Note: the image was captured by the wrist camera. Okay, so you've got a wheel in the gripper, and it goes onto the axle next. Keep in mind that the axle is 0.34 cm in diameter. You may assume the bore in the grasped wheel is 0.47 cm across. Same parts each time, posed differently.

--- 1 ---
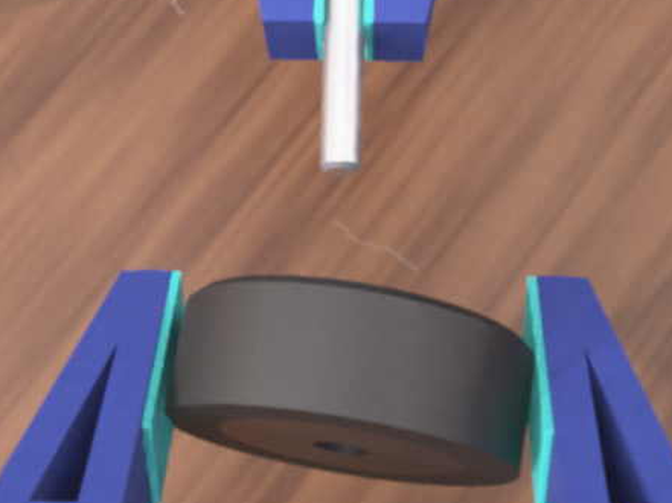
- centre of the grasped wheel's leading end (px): [362, 327]
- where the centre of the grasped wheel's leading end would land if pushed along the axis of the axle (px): [364, 185]

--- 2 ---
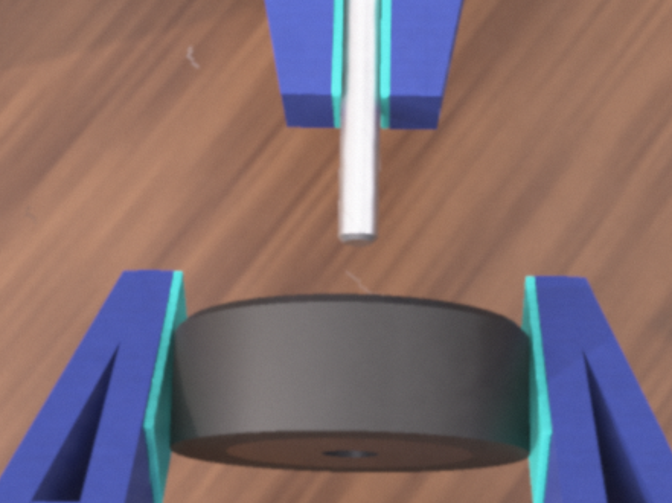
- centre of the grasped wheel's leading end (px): [352, 330]
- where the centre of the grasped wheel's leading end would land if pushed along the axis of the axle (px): [354, 242]

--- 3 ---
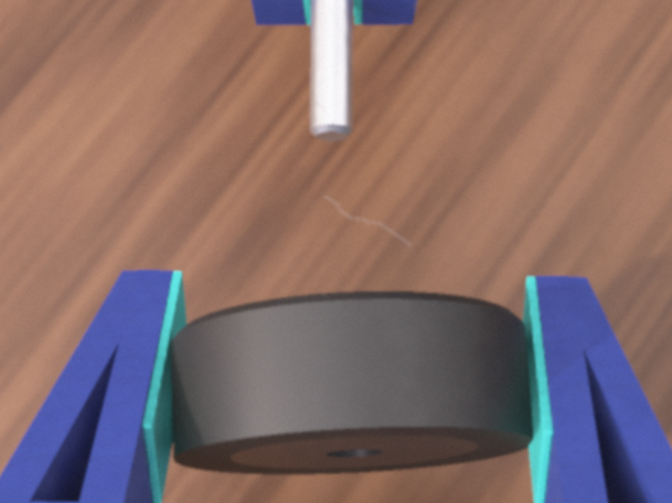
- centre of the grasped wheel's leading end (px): [348, 329]
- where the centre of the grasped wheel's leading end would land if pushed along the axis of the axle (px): [348, 164]

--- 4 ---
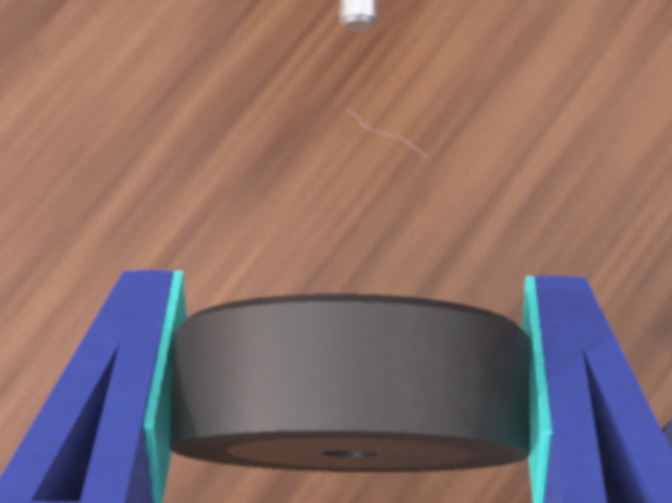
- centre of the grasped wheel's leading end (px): [352, 330]
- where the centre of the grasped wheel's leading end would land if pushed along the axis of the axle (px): [358, 26]

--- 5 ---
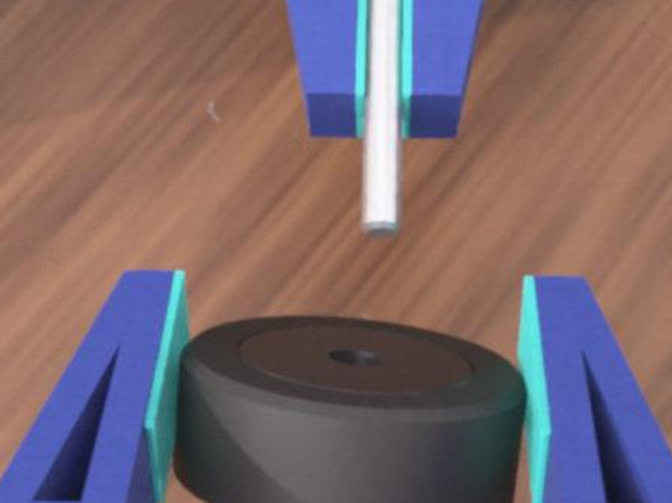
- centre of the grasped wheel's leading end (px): [356, 357]
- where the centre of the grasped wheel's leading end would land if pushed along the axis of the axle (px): [358, 234]
